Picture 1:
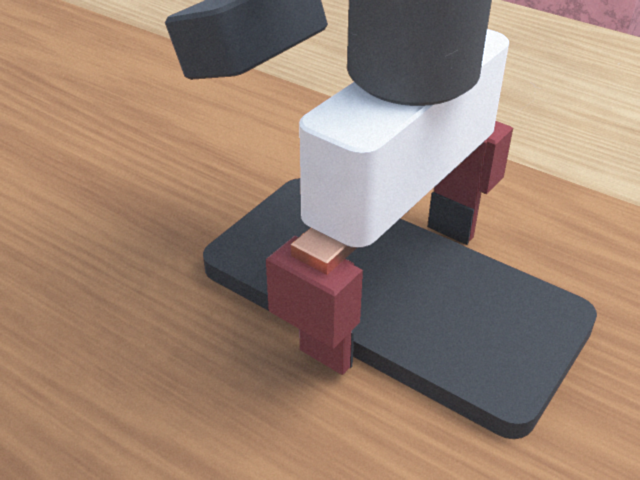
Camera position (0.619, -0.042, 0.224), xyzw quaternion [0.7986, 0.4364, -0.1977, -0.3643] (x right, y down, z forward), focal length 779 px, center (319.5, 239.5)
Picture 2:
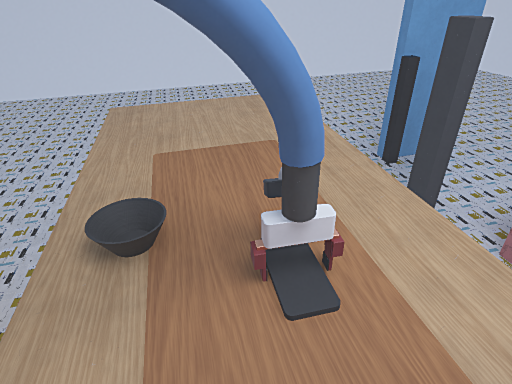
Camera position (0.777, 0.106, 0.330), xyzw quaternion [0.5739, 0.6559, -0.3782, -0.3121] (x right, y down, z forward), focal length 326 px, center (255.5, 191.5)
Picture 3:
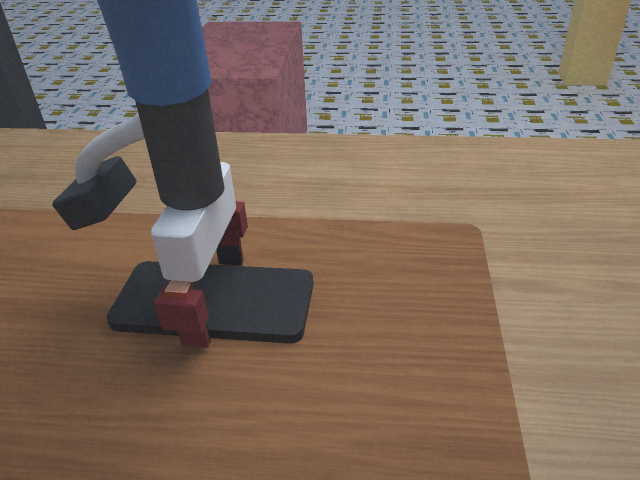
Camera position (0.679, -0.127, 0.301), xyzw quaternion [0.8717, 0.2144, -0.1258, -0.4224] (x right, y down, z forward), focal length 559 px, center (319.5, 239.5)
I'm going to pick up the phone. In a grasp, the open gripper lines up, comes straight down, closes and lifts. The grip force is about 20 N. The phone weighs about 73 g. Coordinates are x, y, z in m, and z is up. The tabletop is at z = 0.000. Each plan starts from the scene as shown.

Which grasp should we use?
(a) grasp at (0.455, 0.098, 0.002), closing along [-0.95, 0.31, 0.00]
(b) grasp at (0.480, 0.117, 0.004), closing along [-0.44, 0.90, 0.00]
(b)

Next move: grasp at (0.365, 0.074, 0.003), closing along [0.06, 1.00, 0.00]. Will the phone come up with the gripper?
No

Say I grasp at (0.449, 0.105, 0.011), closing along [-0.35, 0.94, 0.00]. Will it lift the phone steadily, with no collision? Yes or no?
No

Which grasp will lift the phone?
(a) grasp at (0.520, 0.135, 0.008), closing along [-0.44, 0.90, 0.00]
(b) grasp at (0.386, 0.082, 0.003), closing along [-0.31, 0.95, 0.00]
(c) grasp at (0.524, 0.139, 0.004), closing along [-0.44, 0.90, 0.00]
(b)

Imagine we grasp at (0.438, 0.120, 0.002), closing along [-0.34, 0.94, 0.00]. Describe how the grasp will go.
A finger hits the phone on the way in.
